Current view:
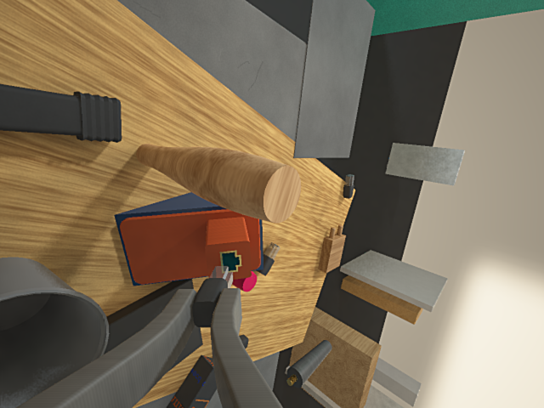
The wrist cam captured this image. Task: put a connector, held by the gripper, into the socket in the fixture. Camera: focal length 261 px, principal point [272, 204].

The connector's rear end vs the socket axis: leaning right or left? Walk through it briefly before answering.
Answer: Tip at [222, 276]
30 mm back along its center line: [207, 309]
If it were straight, that would be at [223, 319]
The difference has a component of 15.5 px left
At about 2.4 px/mm, that's 15.5 / 2.4 = 6.5 mm
Its rear end leans asin(6.5 / 30) = 13° that way, so its tip points right
Answer: Left
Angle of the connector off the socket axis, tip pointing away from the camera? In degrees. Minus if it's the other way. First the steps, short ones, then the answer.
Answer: Tip at [222, 276]
30 mm back along its center line: [207, 309]
If it were straight, that would be at [223, 319]
The difference has a component of 9.9 px closer to the camera
At about 1.79 px/mm, that's 9.9 / 1.79 = 5.5 mm
Its rear end leans asin(5.5 / 30) = 11° that way, so its tip points farther from the camera
Answer: 11
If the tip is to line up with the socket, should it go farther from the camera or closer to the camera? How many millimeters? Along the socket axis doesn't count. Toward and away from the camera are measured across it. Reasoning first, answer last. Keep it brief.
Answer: Tip at [222, 276], socket at [229, 261]
Gap along the axis ≈ 7.6 mm
Pushed straight in, it lands at [222, 267]
Its miss has a component of 5.0 px farther from the camera
Scale that way ≈ 1.49 px/mm
Offset = 5.0 / 1.49 = 3.4 mm
Answer: 3.4 mm closer
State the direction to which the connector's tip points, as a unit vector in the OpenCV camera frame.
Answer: [0.02, -0.20, 0.98]
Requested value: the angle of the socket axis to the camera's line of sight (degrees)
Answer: 34
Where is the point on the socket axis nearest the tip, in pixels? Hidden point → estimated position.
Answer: [229, 270]
